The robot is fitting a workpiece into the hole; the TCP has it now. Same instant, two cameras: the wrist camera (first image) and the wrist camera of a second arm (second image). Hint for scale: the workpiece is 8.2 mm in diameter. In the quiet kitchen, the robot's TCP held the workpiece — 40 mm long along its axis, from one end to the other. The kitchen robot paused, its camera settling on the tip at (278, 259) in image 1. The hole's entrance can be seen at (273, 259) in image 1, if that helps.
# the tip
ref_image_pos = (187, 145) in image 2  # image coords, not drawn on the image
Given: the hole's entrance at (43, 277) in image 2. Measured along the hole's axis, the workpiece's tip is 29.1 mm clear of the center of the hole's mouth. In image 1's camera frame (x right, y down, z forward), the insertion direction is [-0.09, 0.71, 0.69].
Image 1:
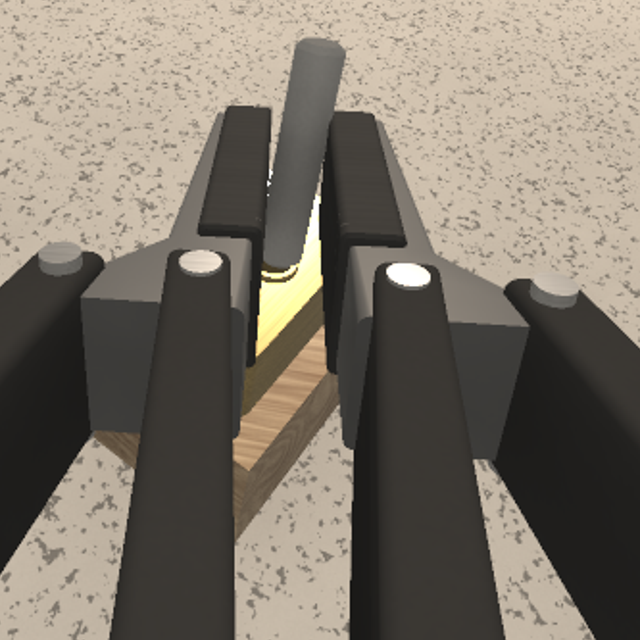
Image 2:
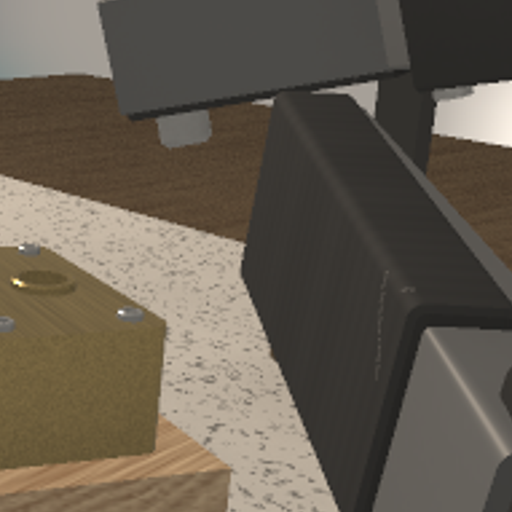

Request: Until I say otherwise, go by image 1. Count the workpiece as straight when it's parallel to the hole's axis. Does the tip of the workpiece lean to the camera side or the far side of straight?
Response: It leans to the camera side, by 18.1°.
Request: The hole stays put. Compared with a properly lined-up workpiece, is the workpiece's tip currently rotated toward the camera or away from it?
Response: The tip is rotated 18.1° toward the camera.
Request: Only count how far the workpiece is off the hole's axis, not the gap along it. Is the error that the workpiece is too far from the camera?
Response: No
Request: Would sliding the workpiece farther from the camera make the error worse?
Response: No
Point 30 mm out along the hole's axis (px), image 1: (291, 161)
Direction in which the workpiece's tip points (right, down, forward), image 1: [-0.15, 0.89, 0.44]
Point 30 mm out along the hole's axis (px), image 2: (54, 117)
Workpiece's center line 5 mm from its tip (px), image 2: (182, 115)
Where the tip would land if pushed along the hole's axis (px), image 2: (171, 312)
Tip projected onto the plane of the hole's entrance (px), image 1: (260, 353)
